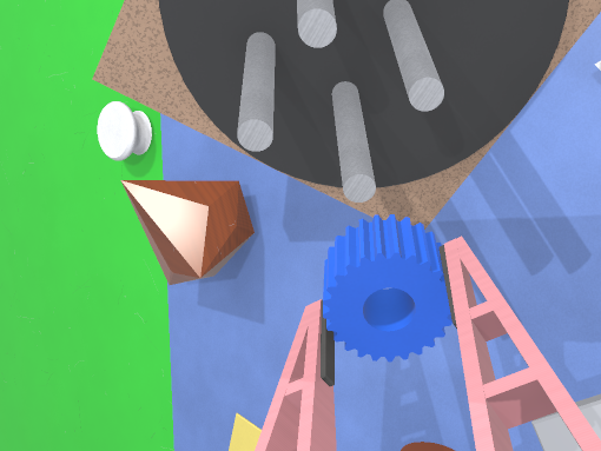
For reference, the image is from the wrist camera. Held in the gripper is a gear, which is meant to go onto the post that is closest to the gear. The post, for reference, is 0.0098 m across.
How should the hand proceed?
Swing the gear's tail end 3° to the right and 7° away from the viewer, pivoting on its leading end. Move the gear 3.5 mm to the left. Then slide it straight on.
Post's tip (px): [359, 188]
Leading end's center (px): [385, 268]
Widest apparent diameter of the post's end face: 33 px
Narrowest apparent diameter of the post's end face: 28 px
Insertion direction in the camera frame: [-0.10, -0.65, 0.75]
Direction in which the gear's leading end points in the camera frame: [-0.04, -0.56, 0.83]
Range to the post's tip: 21.1 cm
